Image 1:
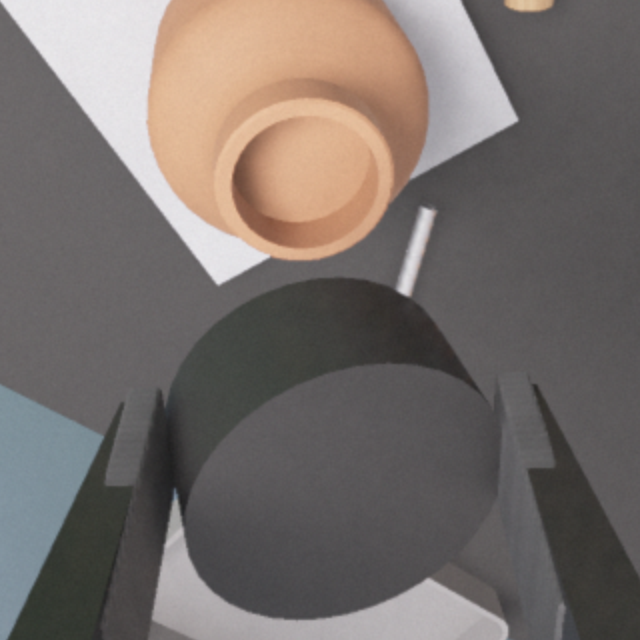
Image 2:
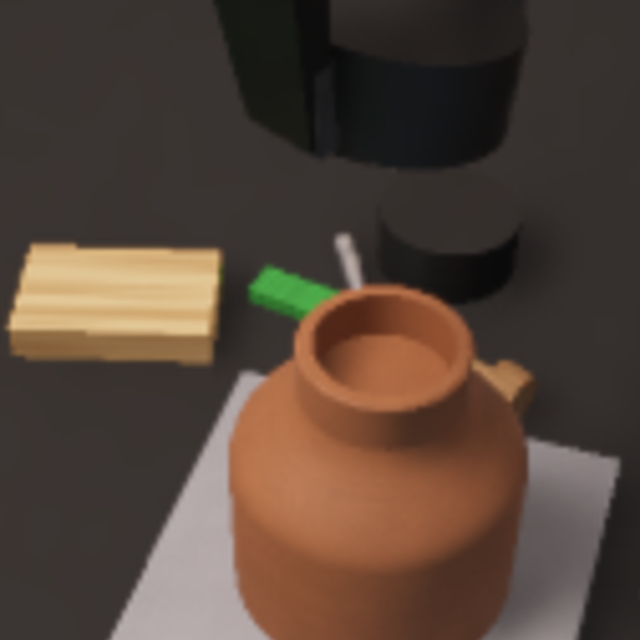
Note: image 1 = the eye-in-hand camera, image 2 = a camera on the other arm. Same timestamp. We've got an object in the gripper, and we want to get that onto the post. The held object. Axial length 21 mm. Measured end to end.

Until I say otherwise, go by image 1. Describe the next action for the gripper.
Swing the object's tail end 9° left, pivoting on its leading end. Shift the object 6.6 mm right and 2.2 mm to the near side. Then guide it straight on.
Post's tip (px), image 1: [305, 184]
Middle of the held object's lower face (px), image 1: [312, 401]
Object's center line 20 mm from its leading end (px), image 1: [349, 495]
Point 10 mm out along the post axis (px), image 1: [310, 206]
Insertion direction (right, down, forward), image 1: [-0.14, -0.46, 0.87]
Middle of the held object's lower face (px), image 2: [389, 108]
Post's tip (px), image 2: [385, 343]
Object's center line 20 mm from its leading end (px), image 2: [405, 13]
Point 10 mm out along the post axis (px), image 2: [386, 310]
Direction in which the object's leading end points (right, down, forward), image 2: [-0.17, 0.77, 0.62]
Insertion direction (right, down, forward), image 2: [-0.08, 0.70, 0.71]
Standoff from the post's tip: 67.7 mm
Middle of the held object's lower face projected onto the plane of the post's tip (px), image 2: [375, 364]
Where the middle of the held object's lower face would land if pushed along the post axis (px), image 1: [278, 199]
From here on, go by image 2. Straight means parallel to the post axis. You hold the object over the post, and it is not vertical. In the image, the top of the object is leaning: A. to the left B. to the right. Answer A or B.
B
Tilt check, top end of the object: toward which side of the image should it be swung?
Left
